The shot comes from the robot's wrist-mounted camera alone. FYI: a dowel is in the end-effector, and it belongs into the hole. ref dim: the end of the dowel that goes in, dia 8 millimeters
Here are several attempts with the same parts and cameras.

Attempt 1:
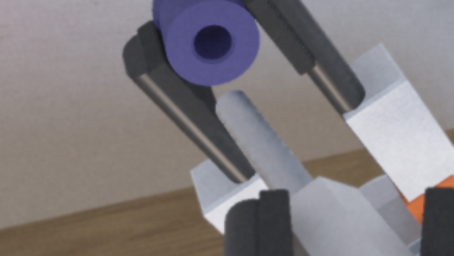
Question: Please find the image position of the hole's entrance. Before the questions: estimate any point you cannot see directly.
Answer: [213, 43]
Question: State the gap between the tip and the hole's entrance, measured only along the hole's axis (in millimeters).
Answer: 20.6 mm

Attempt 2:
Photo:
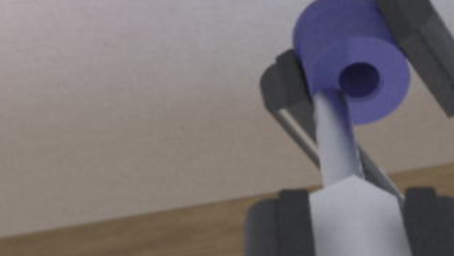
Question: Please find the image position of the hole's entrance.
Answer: [359, 82]
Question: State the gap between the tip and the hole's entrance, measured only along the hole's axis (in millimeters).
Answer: 0.4 mm

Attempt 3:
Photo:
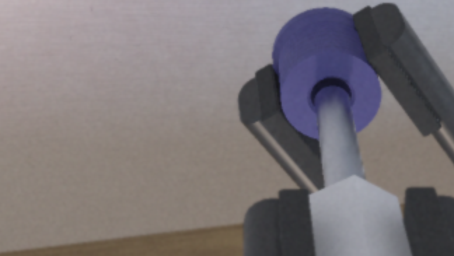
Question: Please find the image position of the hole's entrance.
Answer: [331, 97]
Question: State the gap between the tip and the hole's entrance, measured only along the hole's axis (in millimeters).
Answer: 1.5 mm

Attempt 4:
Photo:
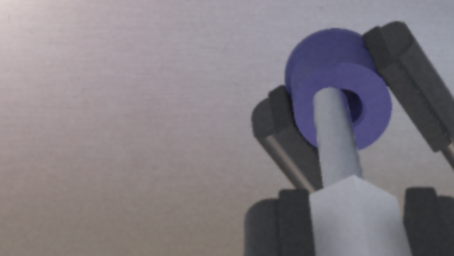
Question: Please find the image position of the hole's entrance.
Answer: [343, 108]
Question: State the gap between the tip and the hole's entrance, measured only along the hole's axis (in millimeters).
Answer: 5.2 mm

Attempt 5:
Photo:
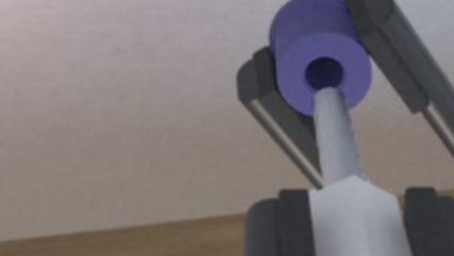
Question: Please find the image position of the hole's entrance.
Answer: [324, 75]
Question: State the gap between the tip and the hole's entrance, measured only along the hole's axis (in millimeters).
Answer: 12.9 mm
